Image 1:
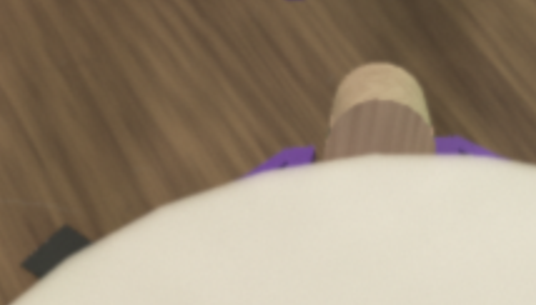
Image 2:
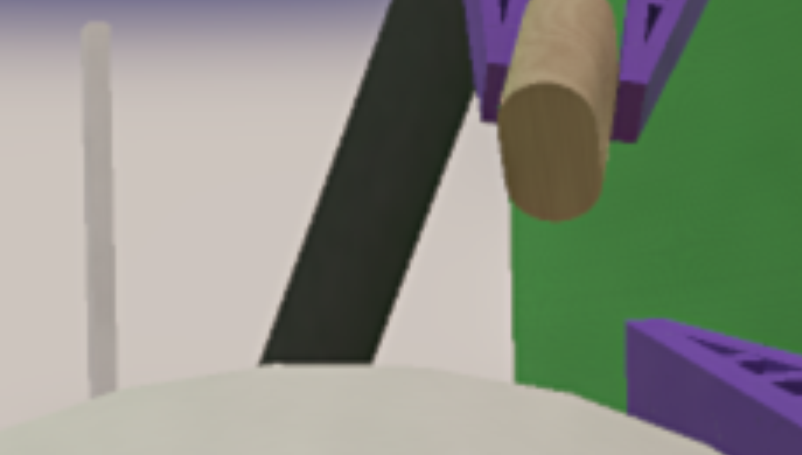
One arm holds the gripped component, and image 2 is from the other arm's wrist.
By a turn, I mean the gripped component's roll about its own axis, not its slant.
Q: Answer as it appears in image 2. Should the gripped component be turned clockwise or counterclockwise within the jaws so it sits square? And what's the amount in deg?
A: clockwise, 13.7°
